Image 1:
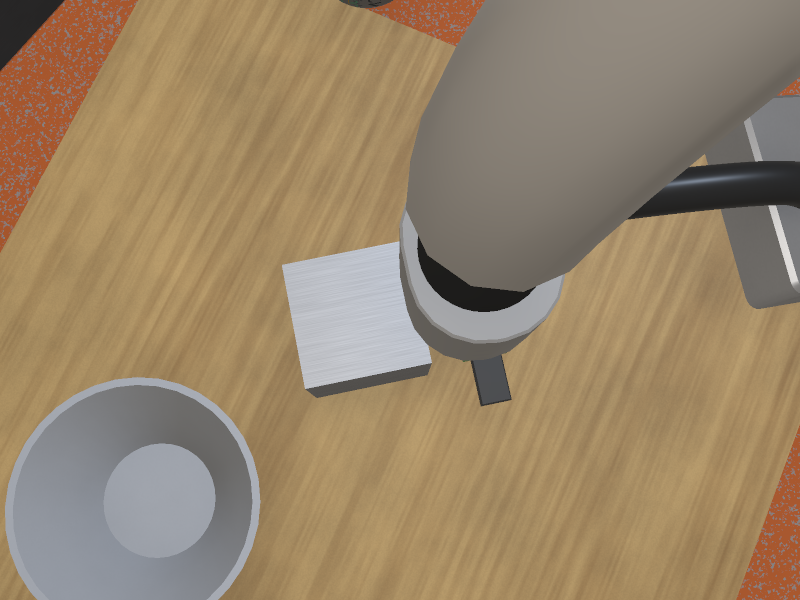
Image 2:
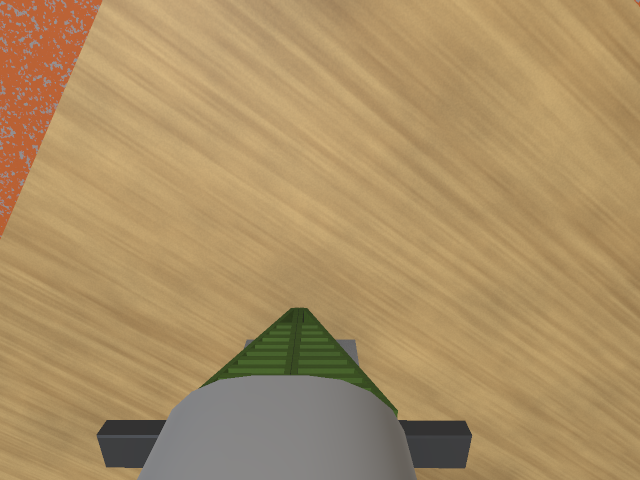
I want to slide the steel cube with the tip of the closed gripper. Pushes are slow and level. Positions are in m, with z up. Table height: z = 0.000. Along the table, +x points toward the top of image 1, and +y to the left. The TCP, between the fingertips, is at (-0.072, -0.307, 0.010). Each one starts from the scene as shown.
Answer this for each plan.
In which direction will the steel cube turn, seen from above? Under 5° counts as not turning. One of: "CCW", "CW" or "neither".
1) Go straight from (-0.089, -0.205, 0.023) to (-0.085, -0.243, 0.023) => neither
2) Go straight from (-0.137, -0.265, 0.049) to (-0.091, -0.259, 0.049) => neither
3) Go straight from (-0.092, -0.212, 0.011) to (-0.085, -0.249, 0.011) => neither
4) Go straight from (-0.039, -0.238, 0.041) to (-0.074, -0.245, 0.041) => CCW
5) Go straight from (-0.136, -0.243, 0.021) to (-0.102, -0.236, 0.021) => CW
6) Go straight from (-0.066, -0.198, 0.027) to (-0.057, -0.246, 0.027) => CW
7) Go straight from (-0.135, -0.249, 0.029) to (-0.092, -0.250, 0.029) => CW
